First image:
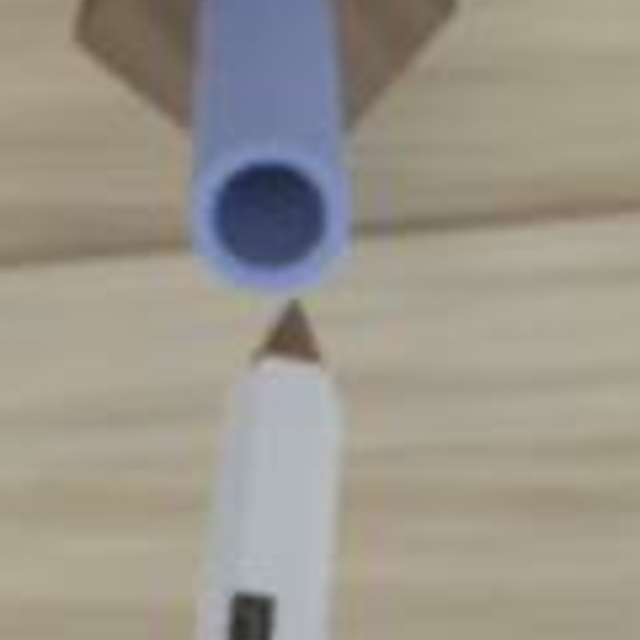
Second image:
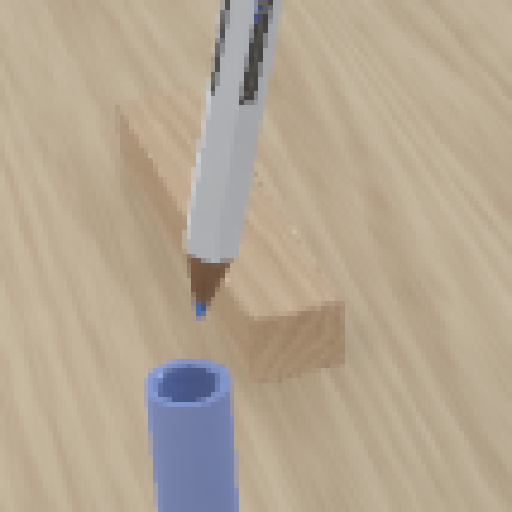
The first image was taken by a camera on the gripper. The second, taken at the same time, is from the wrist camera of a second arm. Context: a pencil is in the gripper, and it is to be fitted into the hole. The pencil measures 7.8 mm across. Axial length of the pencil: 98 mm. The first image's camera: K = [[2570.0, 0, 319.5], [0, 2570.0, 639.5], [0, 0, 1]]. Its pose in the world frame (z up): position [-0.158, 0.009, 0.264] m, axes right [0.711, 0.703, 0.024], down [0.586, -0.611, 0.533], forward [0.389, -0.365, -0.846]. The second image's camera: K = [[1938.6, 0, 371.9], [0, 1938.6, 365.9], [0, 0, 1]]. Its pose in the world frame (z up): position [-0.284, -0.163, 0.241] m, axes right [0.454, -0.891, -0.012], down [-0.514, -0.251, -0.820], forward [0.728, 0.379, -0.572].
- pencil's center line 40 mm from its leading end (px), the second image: (244,47)
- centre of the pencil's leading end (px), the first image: (294,302)
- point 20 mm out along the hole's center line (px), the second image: (177,255)
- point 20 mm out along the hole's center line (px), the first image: (270,338)
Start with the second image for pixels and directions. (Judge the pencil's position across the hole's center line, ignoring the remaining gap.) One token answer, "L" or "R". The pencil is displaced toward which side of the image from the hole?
R
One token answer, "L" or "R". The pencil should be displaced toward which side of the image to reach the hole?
L
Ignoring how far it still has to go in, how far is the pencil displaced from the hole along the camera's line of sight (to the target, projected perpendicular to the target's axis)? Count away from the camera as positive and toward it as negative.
+2 mm
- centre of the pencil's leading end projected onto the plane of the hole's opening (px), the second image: (203,372)
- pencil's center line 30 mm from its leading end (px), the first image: (265,588)
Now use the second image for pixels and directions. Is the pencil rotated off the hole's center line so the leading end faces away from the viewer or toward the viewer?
away
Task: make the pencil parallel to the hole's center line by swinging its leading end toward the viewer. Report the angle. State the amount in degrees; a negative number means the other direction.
+2
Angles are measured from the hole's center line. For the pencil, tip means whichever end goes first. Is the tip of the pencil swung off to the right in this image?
No.
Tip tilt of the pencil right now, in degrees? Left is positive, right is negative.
+11°
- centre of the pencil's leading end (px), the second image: (199,316)
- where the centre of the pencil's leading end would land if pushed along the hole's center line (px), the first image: (292,250)
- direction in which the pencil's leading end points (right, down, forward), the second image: [-0.19, 0.80, 0.57]
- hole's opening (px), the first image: (268,217)
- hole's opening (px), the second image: (188,382)
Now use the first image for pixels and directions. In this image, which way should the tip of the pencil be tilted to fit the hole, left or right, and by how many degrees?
Left, 4 degrees
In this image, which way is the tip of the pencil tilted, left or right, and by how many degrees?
Right, 4 degrees
